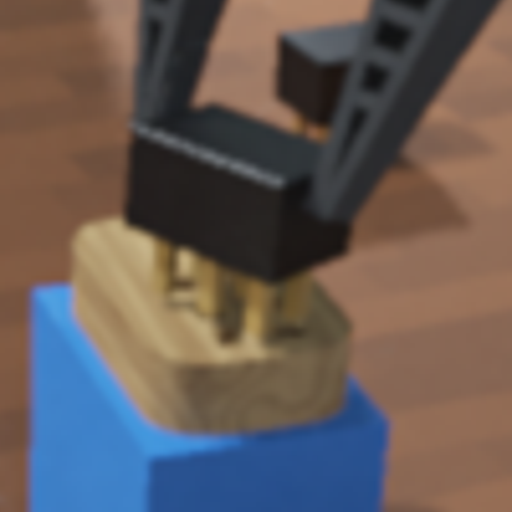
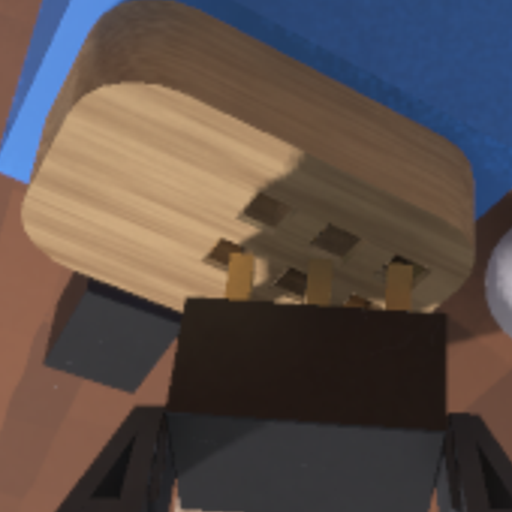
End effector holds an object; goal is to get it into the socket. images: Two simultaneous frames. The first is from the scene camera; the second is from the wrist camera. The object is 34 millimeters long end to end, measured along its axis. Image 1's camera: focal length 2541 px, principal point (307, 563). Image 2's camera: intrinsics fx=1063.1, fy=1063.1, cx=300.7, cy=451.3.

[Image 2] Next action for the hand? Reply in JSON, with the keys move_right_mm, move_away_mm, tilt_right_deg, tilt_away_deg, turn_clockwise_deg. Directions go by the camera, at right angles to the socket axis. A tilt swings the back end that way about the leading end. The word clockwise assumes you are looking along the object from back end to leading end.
{"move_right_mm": -1.0, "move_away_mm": -4.1, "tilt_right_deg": 0, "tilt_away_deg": 4, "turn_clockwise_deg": 30}
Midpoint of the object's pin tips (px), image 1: (228, 303)
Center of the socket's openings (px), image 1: (237, 305)
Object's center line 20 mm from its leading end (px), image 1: (239, 209)
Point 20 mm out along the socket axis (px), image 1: (243, 213)
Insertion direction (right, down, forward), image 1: [-0.07, 0.84, 0.54]
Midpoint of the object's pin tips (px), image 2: (320, 293)
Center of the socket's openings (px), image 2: (315, 266)
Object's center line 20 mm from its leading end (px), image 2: (310, 394)
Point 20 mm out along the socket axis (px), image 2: (306, 373)
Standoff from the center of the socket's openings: 2 mm
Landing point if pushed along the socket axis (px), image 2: (320, 283)
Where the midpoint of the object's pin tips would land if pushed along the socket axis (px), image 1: (228, 313)
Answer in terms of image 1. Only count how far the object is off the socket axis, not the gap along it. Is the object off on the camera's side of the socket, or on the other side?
the camera's side
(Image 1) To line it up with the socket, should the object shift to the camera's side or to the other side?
the other side
